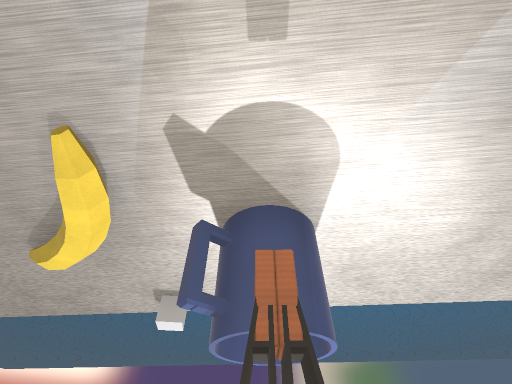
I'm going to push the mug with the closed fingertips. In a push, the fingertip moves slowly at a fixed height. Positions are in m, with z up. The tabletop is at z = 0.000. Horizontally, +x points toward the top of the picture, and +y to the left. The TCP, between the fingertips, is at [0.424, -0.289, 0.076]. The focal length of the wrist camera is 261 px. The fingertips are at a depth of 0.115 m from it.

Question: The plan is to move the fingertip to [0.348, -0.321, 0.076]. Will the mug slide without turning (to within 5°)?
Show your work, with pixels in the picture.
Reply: The push goes from [273, 260] to [317, 321].
In the picture, it goes mostly down.
The center of mass is at [263, 273]. Projected to the push's height, it's at [265, 326].
The push's line passes right of the center of mass.
Pushing down, right of the center of mass, turns it clockwise.
Answer: No.

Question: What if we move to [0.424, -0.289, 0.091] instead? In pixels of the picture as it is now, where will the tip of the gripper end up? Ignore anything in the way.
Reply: [275, 294]

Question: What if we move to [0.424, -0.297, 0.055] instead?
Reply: [287, 222]

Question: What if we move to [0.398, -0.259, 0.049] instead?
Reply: [217, 242]

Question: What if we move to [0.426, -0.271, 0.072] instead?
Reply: [232, 248]

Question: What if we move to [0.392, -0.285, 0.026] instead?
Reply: [261, 217]

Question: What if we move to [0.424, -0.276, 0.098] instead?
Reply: [239, 312]

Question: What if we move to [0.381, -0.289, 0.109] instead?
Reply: [272, 371]

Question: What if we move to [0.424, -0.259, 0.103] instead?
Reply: [193, 325]
